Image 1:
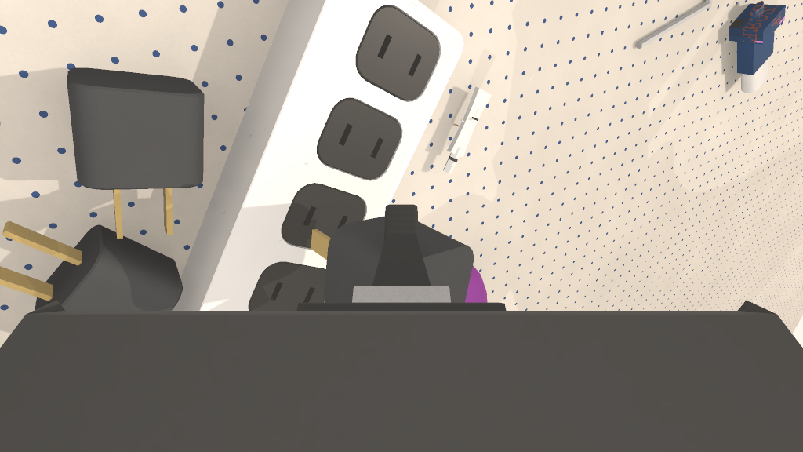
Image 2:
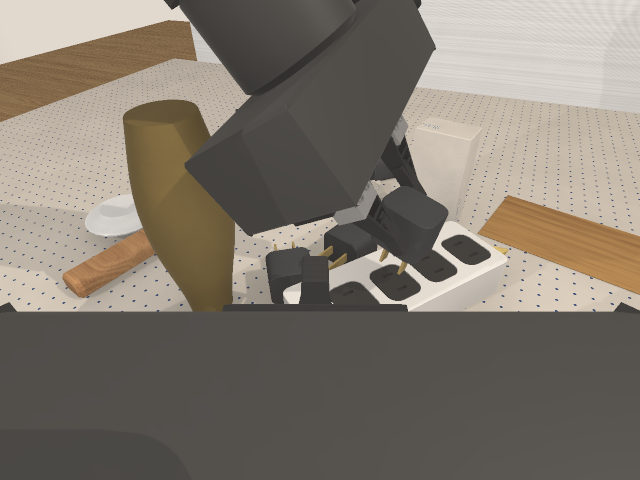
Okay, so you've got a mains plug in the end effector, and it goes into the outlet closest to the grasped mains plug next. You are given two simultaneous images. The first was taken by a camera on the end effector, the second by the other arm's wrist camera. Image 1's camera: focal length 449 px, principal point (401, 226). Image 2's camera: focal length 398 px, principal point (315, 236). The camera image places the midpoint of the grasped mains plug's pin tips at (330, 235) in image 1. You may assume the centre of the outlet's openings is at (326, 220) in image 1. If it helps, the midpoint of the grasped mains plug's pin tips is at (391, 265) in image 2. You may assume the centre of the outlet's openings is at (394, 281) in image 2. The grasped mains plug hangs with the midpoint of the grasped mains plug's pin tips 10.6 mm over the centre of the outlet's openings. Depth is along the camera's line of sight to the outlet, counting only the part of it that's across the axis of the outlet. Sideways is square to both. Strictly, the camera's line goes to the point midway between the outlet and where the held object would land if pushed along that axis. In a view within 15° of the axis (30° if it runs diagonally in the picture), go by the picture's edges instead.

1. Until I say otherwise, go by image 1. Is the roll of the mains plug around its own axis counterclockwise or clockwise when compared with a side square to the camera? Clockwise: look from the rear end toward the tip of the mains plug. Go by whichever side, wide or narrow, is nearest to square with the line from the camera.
counterclockwise
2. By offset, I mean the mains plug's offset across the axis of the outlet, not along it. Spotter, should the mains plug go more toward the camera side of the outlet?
No
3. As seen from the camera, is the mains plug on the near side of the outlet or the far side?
near
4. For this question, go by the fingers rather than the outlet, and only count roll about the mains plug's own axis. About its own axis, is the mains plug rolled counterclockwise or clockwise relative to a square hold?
clockwise
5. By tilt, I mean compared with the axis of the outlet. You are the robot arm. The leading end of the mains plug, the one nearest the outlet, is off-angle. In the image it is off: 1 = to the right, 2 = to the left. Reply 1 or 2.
2
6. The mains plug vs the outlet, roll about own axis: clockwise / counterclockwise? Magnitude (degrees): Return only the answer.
19° counterclockwise
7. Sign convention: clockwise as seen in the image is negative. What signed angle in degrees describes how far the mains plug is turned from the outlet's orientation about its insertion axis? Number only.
19
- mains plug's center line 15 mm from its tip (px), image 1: (360, 253)
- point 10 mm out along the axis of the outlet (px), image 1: (338, 233)
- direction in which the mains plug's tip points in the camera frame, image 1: [-0.67, -0.35, 0.65]
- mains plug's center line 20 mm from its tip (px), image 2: (401, 240)
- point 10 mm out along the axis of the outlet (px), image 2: (396, 268)
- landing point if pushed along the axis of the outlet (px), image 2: (390, 278)
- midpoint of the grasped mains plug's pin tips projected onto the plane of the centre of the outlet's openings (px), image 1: (317, 220)
